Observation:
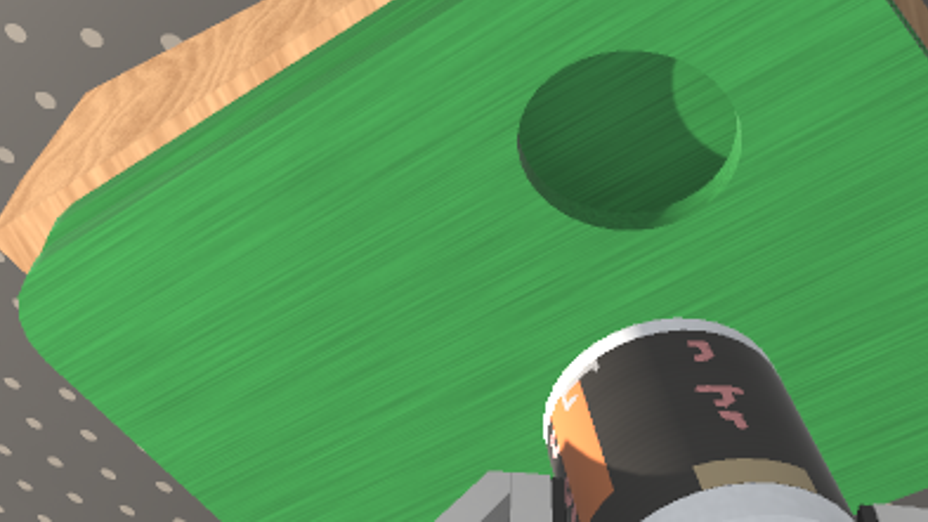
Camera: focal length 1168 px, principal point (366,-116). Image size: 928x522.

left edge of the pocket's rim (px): (518,153)
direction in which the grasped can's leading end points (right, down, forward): [-0.07, -0.35, 0.93]
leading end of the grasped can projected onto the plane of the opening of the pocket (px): (624,166)
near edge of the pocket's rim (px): (615,51)
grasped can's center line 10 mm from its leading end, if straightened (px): (668,499)
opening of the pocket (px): (628,144)
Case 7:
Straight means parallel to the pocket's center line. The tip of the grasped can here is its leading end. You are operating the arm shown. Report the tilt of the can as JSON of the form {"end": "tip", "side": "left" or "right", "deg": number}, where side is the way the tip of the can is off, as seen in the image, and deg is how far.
{"end": "tip", "side": "left", "deg": 11}
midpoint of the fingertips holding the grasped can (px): (706,509)
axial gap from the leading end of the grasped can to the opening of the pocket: 31.6 mm
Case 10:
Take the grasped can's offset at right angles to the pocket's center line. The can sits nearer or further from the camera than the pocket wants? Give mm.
Further, 3.0 mm.
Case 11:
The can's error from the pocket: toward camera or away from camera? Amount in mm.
Away from camera, 3.0 mm.
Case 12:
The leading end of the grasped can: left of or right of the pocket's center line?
left
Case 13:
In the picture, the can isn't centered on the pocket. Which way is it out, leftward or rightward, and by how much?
Leftward, 0.7 mm
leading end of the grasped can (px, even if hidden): (655,397)
